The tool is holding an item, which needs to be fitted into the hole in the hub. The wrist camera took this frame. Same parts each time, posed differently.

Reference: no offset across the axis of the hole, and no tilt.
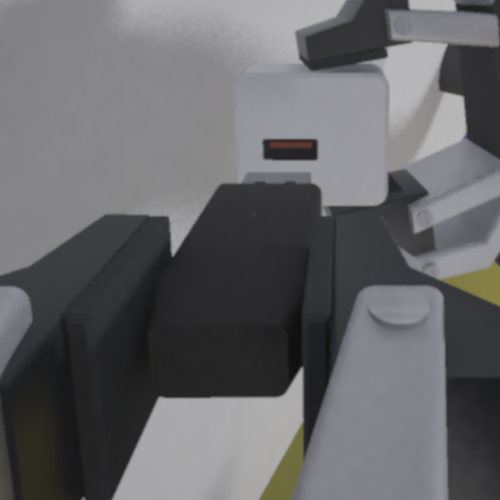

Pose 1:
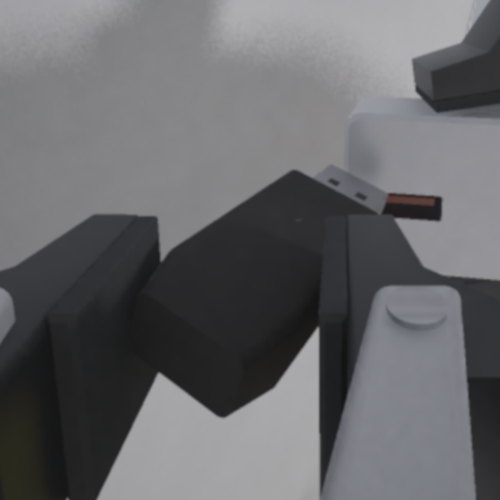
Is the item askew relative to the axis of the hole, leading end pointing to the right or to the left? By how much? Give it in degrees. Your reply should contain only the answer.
14° right

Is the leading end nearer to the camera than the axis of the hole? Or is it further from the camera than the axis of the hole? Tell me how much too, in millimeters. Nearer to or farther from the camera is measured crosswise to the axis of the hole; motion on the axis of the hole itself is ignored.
2.8 mm nearer

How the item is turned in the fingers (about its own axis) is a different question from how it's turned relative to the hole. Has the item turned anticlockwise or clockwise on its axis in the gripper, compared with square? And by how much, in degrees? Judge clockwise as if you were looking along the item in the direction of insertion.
19° clockwise
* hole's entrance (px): (408, 206)
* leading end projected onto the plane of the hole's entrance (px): (358, 180)
